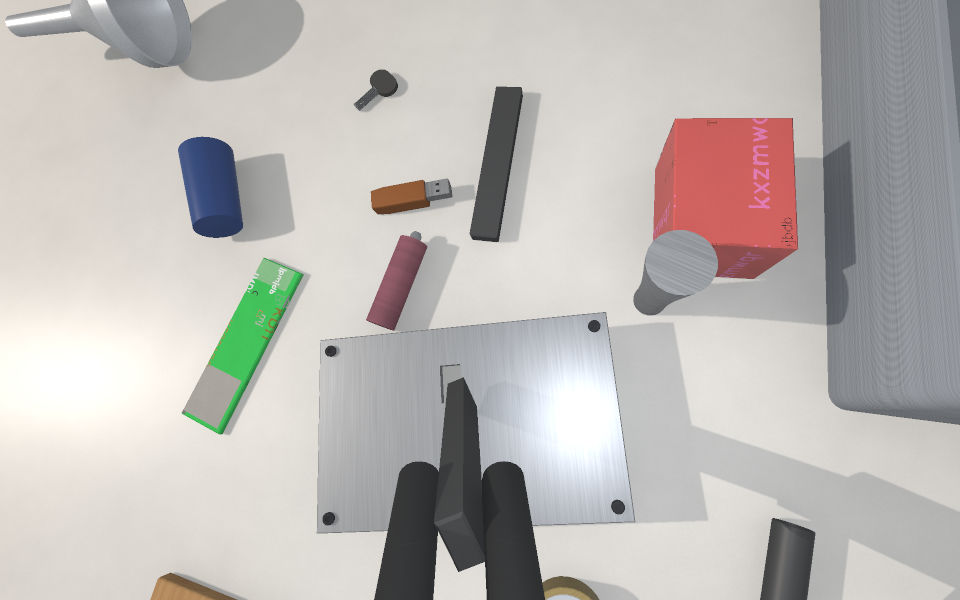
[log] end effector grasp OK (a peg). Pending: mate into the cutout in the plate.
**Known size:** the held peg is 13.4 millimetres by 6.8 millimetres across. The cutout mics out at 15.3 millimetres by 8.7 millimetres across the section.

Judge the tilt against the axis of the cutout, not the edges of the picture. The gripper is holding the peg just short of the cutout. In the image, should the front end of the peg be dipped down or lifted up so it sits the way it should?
down
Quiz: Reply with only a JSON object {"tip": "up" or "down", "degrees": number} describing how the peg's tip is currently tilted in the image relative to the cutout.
{"tip": "up", "degrees": 25}
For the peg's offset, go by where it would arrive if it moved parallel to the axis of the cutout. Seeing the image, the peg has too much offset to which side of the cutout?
The right
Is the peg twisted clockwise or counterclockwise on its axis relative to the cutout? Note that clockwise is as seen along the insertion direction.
Counterclockwise
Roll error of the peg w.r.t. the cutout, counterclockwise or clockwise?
Counterclockwise
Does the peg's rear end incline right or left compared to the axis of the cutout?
Right
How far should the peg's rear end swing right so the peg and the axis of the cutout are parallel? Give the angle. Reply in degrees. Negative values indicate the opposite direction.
-10
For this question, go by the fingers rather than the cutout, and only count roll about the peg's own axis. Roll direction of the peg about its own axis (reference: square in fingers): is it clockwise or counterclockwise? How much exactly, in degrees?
24° counterclockwise
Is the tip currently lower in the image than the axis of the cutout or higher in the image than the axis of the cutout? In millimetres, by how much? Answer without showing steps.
4.8 mm lower
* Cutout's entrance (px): (450, 383)
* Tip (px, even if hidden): (462, 394)
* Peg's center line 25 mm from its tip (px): (462, 423)
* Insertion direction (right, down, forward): [0.16, 0.23, 0.96]
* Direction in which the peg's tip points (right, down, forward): [-0.03, -0.19, 0.98]
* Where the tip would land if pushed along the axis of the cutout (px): (465, 395)
